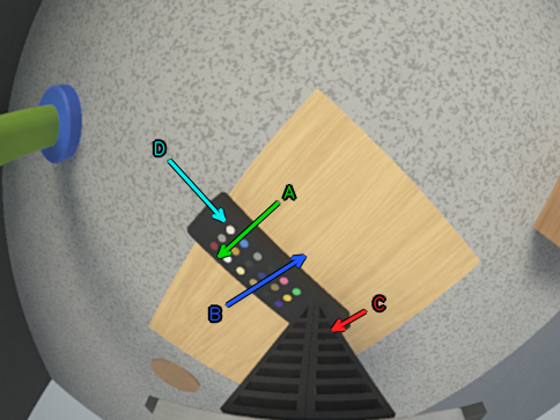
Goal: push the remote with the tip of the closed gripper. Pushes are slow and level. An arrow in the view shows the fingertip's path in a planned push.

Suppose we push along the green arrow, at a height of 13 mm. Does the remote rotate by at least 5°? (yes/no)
yes
